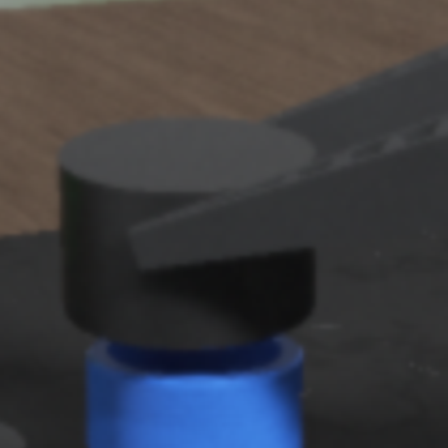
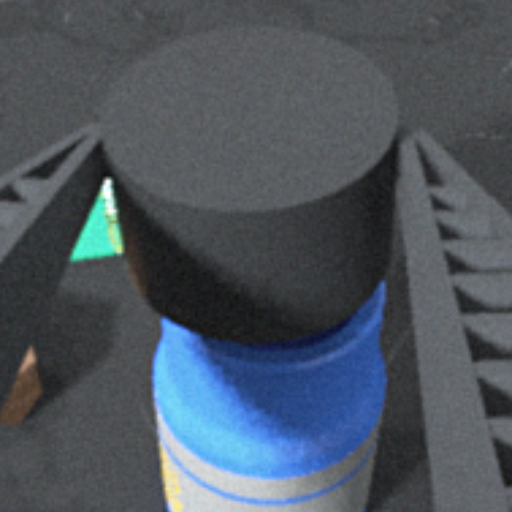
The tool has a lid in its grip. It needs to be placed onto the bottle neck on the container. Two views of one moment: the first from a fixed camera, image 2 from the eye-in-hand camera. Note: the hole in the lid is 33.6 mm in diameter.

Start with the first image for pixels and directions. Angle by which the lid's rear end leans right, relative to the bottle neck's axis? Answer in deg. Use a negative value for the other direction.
-1.0

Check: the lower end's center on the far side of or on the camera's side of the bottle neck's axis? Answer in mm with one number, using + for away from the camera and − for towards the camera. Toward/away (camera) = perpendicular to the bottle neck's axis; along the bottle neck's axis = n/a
-2.2

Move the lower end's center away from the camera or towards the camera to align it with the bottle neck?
away

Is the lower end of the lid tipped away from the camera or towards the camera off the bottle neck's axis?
away

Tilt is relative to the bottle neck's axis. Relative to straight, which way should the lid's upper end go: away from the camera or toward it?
Its upper end should go away from the camera.

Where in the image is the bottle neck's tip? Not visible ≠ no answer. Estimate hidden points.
(195, 349)

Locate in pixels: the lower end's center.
(189, 306)

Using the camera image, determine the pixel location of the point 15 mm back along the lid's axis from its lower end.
(187, 210)

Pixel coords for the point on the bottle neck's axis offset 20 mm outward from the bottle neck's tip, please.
(195, 221)

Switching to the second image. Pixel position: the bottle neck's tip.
(273, 279)

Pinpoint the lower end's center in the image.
(257, 241)

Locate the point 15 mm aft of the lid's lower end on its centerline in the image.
(252, 161)

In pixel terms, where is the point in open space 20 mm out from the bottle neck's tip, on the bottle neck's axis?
(276, 178)

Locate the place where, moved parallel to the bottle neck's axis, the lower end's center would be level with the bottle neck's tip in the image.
(257, 277)

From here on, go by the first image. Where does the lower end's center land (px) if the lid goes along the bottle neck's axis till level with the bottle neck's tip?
(189, 353)
